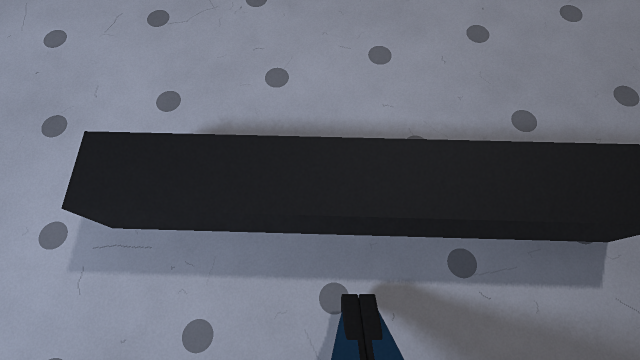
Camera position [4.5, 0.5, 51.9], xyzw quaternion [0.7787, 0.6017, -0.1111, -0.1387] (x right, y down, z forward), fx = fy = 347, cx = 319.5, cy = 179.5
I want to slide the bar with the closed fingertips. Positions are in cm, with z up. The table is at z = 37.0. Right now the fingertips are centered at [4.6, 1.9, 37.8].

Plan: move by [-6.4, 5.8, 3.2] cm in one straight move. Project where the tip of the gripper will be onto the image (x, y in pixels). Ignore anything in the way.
[466, 82]

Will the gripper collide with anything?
Yes

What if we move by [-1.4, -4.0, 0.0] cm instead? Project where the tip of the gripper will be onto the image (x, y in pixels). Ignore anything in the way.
[249, 290]

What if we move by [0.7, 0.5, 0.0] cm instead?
[375, 315]

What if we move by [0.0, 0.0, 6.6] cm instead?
[388, 292]

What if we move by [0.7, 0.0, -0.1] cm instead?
[362, 318]
